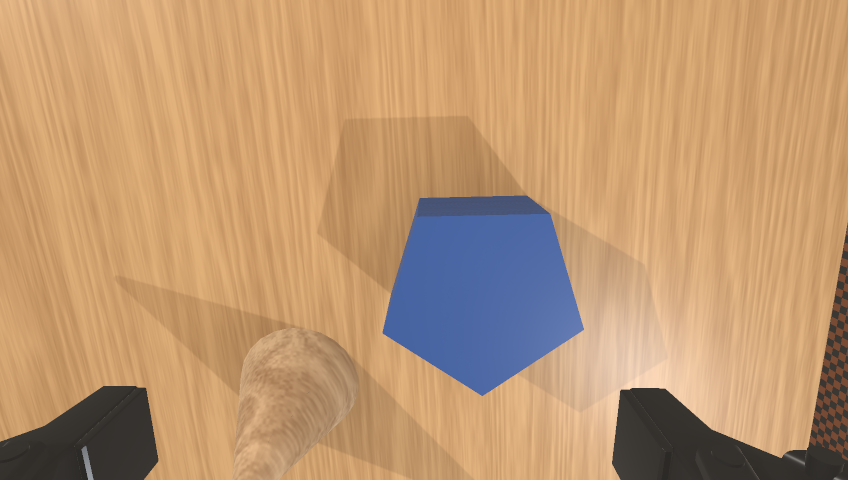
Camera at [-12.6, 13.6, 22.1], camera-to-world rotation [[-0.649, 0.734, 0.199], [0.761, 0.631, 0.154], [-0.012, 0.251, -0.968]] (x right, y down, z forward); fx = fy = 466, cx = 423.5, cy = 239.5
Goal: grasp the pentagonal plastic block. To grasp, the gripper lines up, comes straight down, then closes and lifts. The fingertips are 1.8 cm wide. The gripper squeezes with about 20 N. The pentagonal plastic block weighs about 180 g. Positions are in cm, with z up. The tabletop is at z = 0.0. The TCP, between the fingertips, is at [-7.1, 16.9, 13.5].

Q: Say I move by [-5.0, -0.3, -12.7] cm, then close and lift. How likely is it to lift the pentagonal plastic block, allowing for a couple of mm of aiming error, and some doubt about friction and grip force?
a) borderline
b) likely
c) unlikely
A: c

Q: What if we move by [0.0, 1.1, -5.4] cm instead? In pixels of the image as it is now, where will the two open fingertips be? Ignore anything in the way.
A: [275, 339] and [575, 340]

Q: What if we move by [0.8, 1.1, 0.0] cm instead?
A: [178, 476] and [625, 478]
